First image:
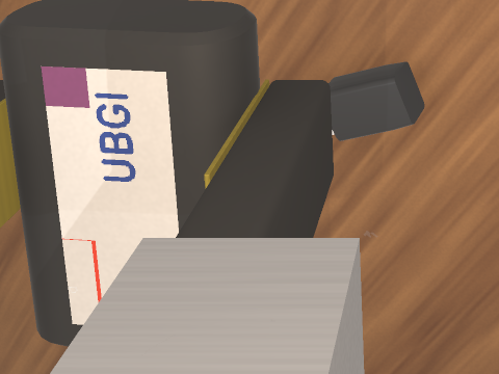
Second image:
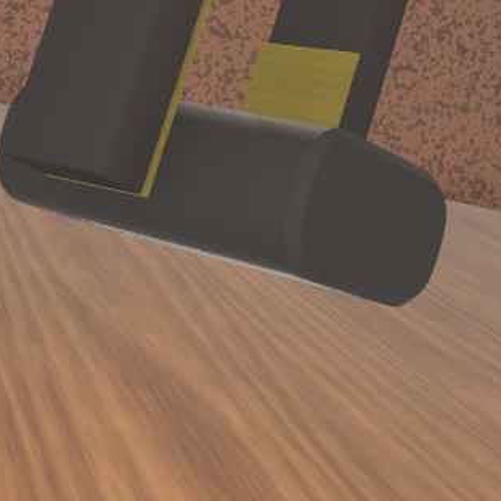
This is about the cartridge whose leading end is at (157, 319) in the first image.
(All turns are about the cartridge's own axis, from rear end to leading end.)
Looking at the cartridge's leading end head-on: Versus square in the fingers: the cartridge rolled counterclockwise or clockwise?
Counterclockwise
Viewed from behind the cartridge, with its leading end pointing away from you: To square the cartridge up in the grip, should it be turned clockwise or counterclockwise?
Counterclockwise
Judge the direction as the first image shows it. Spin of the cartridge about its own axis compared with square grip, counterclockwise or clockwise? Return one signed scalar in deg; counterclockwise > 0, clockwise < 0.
-4
